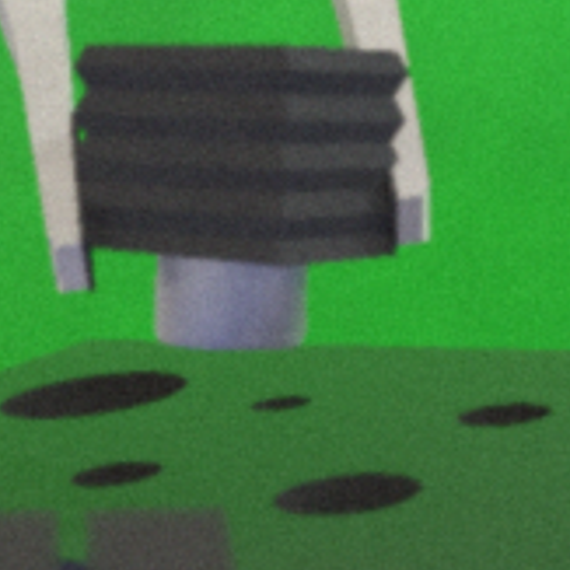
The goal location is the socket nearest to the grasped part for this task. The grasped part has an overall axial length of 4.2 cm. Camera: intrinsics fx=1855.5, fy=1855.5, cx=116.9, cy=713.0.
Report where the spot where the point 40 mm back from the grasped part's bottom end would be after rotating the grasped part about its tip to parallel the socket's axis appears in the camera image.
(198, 66)
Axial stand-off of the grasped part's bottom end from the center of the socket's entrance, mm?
25.0 mm
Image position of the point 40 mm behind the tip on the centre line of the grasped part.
(240, 63)
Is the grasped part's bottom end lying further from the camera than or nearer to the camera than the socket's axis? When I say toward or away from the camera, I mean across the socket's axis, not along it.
further
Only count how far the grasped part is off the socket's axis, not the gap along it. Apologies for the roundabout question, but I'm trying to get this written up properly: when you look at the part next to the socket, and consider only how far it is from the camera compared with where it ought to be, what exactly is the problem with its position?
It's too far from the camera
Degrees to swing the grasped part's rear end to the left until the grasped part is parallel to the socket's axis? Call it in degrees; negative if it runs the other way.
9
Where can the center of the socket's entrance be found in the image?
(347, 493)
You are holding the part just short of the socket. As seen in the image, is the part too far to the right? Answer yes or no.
No
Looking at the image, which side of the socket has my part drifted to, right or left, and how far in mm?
Left, 15.4 mm
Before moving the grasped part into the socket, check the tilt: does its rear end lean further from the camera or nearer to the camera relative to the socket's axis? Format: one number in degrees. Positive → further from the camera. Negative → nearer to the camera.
4
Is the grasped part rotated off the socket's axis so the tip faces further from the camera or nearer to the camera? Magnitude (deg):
nearer, 4°
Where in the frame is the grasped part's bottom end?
(229, 340)
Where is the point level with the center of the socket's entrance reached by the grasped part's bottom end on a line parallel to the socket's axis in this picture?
(247, 498)
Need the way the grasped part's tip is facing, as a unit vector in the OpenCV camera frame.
[-0.02, 0.95, 0.32]
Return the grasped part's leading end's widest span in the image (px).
142 px
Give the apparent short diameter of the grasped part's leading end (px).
18 px
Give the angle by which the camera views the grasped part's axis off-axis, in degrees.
83°
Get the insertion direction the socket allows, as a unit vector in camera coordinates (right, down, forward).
[0.14, 0.92, 0.37]
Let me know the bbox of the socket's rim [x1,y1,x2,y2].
[272, 472, 422, 516]
